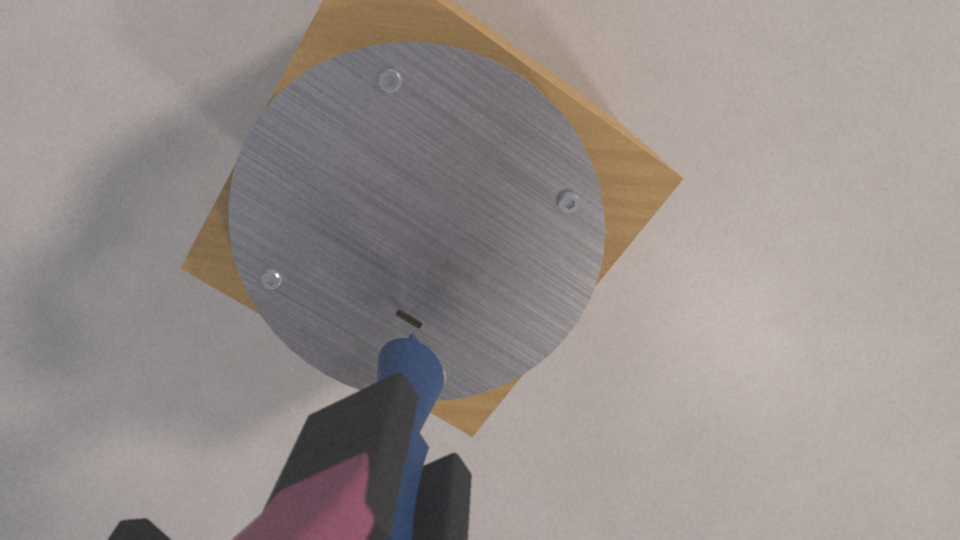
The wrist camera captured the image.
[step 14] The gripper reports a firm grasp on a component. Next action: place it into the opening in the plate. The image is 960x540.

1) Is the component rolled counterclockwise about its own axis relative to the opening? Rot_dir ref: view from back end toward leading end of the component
No

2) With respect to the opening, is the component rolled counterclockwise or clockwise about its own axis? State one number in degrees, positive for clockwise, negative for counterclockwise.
29

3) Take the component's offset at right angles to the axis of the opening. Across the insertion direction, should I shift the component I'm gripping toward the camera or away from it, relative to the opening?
I should shift it toward the camera.
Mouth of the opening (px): (409, 318)
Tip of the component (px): (417, 344)
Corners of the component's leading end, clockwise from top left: (409, 334), (413, 332), (426, 354), (422, 355)
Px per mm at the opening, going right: 3.9
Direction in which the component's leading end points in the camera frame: [0.03, -0.37, 0.93]
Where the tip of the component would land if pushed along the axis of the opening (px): (422, 326)
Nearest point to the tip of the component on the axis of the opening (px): (403, 336)
